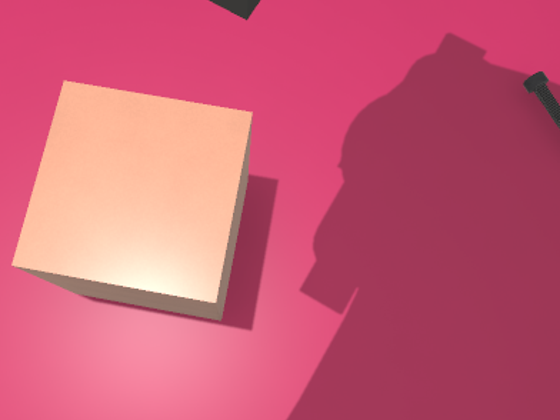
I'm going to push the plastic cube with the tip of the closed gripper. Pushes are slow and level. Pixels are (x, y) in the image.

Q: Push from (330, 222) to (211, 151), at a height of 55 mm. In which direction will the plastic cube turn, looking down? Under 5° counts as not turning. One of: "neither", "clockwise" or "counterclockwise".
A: counterclockwise
